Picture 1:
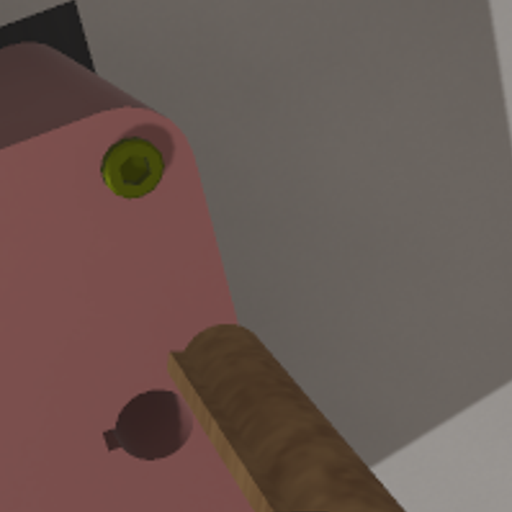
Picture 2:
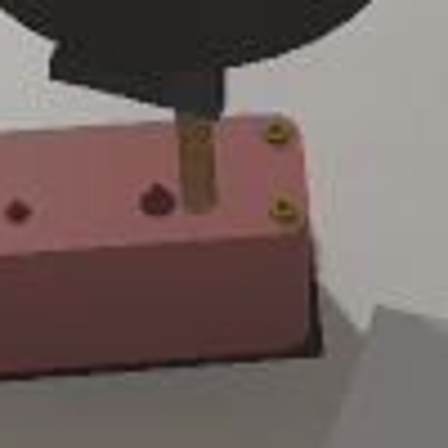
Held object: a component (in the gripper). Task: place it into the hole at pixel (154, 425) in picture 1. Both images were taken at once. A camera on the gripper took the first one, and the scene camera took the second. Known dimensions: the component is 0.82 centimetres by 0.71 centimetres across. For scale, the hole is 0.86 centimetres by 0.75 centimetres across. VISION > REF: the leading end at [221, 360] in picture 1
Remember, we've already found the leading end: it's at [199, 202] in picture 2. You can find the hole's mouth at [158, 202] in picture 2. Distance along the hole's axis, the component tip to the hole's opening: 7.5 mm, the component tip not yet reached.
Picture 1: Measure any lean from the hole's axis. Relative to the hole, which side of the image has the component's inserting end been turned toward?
Right
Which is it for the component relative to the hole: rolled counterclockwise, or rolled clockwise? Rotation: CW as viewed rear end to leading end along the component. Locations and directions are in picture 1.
Clockwise
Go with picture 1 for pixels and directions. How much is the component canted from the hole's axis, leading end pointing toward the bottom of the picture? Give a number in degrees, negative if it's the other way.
-1
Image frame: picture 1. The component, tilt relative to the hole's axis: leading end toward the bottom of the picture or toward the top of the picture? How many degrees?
Up, 1°
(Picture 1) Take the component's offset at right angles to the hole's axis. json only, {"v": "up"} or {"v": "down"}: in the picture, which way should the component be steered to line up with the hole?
{"v": "down"}
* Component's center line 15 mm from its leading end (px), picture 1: [281, 440]
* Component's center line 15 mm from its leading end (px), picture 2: [196, 155]
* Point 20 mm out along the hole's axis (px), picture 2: [153, 145]
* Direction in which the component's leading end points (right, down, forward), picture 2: [-0.06, 0.59, 0.80]
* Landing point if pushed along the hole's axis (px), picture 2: [200, 223]
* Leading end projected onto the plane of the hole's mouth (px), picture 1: [193, 329]
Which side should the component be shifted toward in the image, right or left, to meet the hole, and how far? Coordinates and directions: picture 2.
Left, 8.3 mm
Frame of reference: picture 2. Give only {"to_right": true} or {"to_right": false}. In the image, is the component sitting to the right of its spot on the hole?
{"to_right": true}
